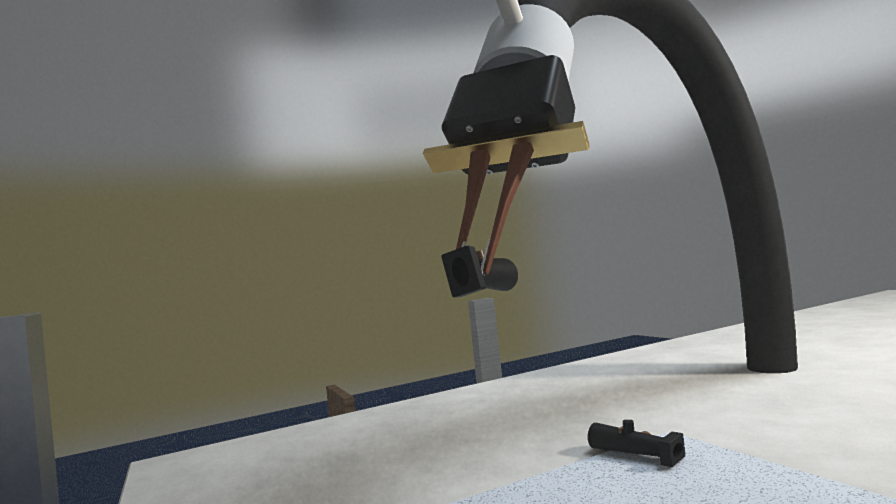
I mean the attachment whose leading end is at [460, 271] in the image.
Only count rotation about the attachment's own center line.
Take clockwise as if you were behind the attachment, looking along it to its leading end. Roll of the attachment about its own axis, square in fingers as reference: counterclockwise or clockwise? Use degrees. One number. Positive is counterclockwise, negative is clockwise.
-15
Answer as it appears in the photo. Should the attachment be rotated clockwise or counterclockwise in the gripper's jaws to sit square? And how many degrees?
Clockwise, 15°
